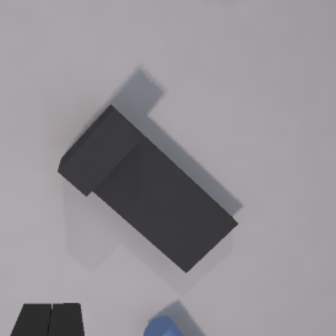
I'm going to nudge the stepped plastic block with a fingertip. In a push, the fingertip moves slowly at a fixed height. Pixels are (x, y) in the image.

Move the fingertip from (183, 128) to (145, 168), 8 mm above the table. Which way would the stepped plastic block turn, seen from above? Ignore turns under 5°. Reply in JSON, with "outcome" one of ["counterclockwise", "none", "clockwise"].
{"outcome": "none"}
